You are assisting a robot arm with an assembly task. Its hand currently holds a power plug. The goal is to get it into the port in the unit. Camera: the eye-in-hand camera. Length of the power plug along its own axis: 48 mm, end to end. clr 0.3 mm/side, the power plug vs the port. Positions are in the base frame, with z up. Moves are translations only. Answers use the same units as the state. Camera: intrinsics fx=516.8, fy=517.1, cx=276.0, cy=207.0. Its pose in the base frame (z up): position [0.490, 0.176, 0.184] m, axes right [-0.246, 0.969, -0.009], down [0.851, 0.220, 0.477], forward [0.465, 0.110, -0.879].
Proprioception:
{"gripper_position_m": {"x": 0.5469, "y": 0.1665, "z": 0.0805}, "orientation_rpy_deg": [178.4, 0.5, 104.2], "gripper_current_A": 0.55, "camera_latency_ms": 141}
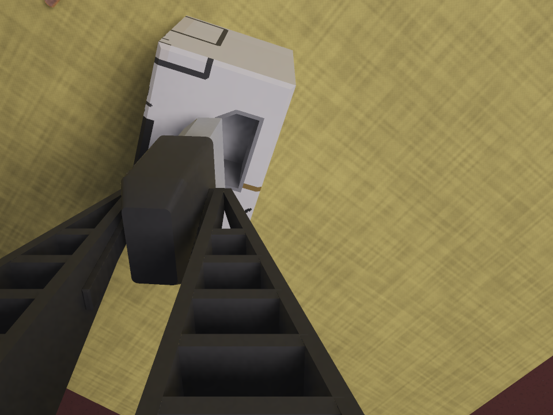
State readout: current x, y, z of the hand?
{"x": 0.5469, "y": 0.1665, "z": 0.0805}

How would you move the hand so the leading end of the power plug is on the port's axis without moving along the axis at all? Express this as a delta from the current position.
{"x": 0.0002, "y": 0.0062, "z": 0.0000}
